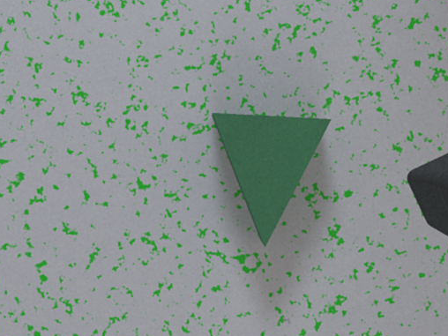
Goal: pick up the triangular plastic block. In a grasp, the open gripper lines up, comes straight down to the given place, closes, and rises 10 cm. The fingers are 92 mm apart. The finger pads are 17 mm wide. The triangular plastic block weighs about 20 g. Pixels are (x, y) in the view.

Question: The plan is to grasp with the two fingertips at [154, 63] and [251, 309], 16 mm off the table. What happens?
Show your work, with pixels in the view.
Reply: Way in: clear.
Between the pads: nothing. They close 4 mm to the side of it.
Answer: The fingers miss it, and close on air.
